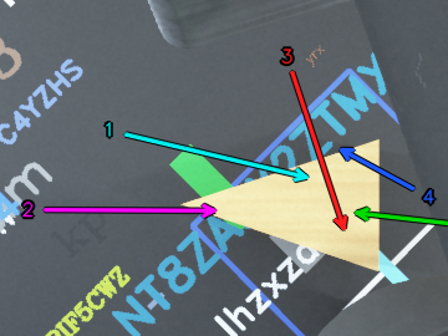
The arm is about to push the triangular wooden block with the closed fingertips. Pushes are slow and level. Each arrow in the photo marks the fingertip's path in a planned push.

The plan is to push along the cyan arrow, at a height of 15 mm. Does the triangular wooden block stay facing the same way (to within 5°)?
Yes.
